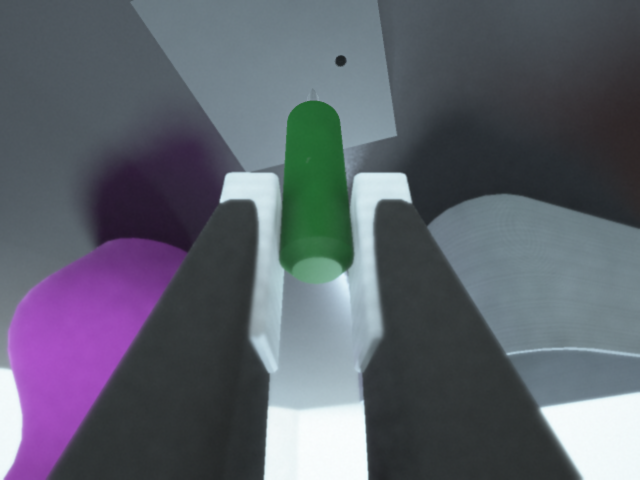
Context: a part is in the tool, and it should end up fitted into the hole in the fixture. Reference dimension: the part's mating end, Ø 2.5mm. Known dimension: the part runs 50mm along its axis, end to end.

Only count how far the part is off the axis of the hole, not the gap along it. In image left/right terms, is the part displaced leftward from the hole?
Yes

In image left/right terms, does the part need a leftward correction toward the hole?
No

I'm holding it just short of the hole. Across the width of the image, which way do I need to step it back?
To the right.

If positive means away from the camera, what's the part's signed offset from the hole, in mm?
-0.6 mm

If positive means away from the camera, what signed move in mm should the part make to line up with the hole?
+0.6 mm

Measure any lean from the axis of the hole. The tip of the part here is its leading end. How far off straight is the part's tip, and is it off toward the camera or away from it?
3°, away from the camera

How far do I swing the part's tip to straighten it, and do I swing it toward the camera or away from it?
3°, toward the camera

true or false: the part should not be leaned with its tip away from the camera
true
